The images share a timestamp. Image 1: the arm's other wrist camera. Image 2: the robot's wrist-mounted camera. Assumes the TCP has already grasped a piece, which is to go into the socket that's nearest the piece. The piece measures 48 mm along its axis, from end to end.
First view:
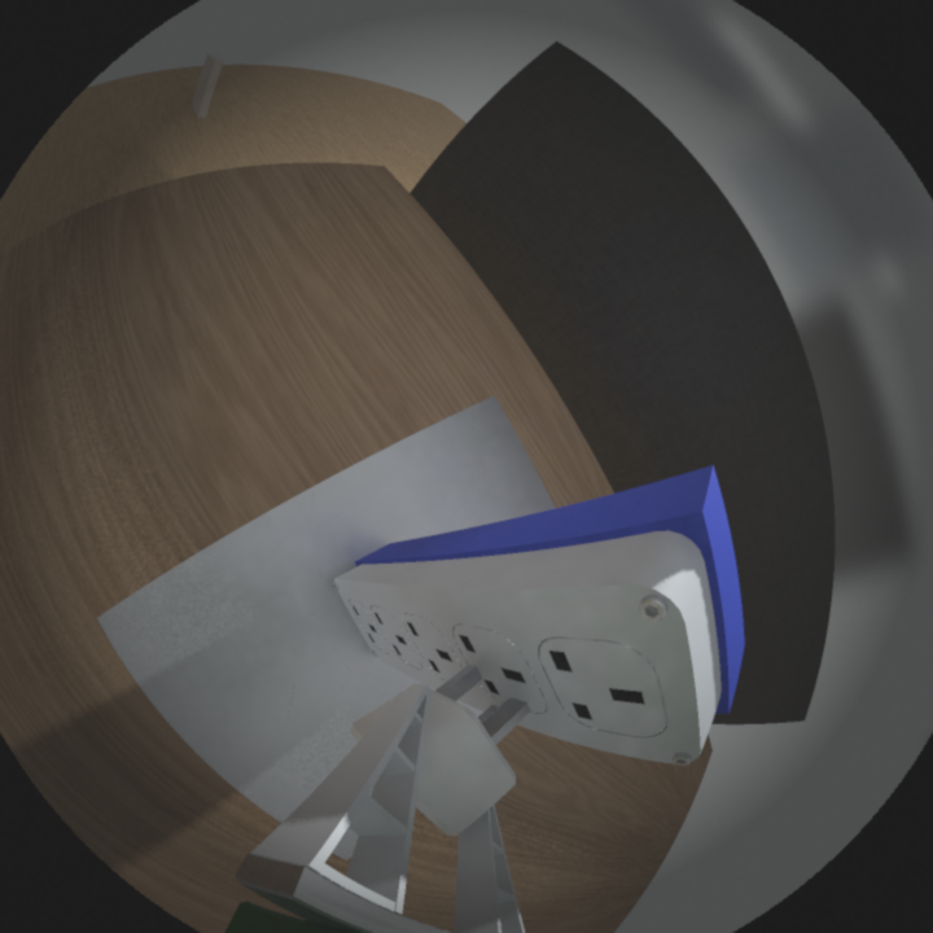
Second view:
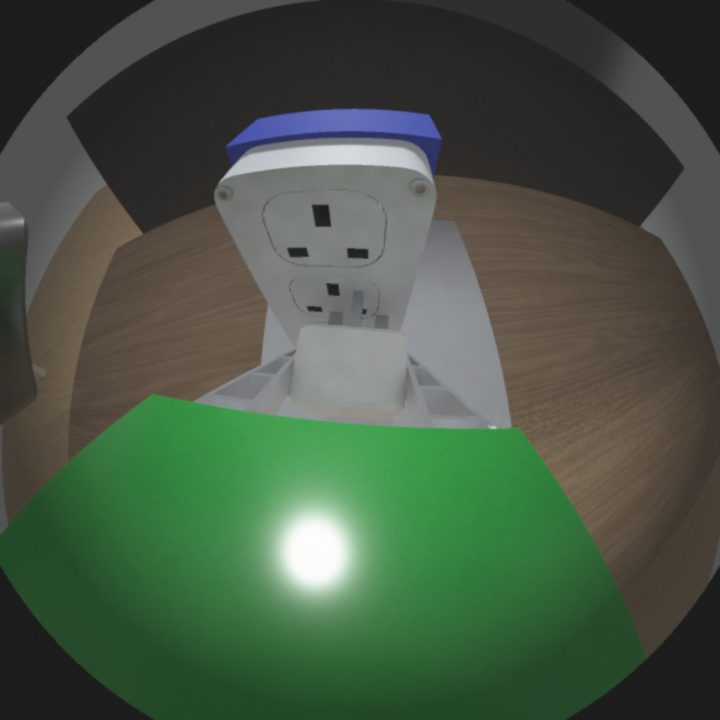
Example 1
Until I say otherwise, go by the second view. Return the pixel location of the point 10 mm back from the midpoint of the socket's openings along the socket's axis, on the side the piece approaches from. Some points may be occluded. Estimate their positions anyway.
[332, 318]
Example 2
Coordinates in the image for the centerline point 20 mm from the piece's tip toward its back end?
[354, 345]
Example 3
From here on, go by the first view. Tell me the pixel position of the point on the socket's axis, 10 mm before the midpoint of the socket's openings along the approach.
[477, 690]
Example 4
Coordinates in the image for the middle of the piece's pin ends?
[505, 697]
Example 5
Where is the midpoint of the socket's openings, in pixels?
[497, 671]
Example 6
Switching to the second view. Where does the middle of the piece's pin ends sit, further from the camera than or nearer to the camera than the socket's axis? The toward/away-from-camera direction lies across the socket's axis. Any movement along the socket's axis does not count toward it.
nearer
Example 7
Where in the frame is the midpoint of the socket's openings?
[334, 299]
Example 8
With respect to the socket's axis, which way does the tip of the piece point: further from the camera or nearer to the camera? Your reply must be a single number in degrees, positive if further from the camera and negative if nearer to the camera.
-1
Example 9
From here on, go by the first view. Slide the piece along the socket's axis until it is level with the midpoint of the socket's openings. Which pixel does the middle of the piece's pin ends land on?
[510, 693]
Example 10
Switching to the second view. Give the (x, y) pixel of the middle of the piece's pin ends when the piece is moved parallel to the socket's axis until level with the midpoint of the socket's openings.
[359, 300]
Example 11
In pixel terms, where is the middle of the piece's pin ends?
[359, 304]
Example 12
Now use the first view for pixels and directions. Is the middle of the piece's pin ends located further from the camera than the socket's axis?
yes
